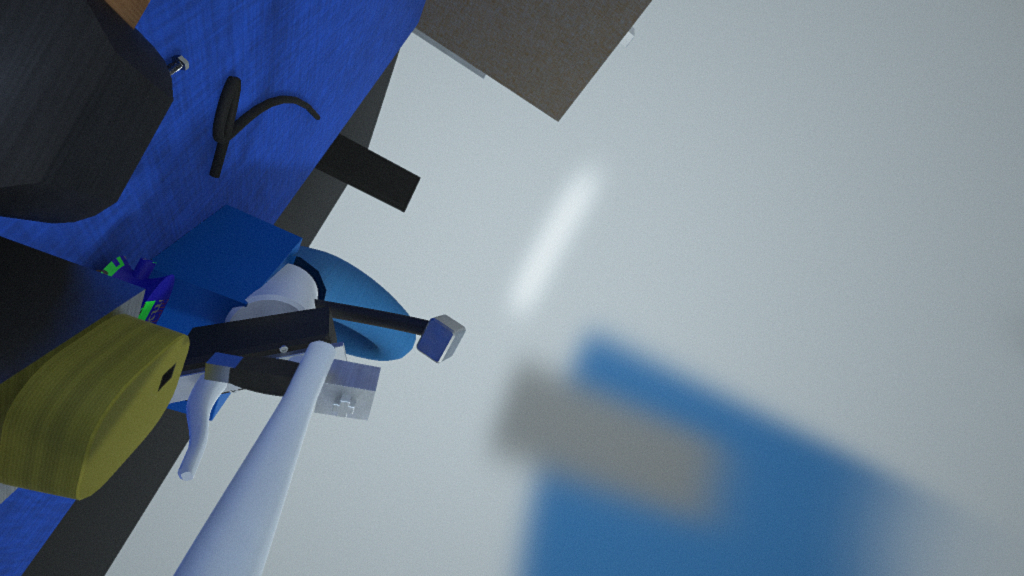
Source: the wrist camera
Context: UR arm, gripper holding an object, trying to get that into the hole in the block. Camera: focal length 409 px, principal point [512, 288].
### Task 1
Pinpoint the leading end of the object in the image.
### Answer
[209, 365]
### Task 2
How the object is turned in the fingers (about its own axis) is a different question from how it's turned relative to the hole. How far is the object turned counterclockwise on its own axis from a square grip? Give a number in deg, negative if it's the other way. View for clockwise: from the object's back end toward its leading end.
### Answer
-20.5
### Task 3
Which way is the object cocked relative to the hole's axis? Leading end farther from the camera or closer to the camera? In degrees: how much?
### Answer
farther, 6.5 degrees
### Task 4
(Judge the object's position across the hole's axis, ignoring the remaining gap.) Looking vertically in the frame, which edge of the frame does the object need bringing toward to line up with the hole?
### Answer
The bottom edge
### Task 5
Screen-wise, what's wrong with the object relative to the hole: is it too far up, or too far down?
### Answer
It's too far up on the screen.
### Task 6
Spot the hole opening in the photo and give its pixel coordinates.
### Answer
[167, 376]
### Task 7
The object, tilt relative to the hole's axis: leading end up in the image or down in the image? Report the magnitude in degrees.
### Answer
down, 8.9 degrees
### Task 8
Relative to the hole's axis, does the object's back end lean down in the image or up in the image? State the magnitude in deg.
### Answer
up, 8.9 degrees
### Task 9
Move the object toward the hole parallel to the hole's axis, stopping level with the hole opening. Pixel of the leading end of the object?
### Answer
[179, 355]
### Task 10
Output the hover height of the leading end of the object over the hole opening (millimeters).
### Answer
7 mm
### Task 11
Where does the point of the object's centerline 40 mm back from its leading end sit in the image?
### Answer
[364, 391]
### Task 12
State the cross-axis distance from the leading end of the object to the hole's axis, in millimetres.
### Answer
6 mm
